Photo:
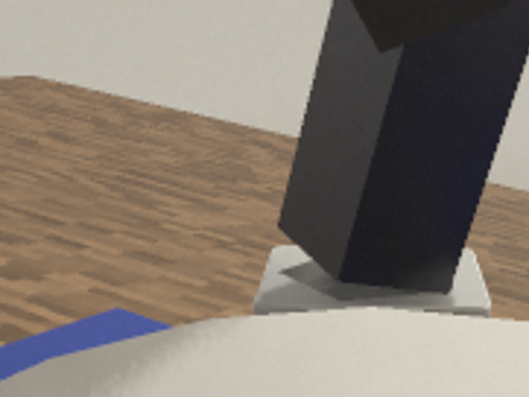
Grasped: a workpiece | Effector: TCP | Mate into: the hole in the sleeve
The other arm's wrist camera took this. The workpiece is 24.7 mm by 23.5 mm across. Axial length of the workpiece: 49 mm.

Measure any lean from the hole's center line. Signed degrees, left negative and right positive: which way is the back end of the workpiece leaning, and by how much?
+15°
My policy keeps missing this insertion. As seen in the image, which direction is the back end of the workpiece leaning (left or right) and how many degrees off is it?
Right, 15 degrees
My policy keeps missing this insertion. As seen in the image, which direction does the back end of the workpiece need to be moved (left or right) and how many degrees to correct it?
Left, 15 degrees
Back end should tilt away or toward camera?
away
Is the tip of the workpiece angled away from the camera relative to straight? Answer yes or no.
yes
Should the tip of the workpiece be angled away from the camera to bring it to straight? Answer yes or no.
no
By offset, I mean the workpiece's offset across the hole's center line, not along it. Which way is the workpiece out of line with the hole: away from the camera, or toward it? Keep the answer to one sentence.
It is out of line toward the camera.
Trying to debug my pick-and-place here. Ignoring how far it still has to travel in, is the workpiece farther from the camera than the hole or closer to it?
Closer
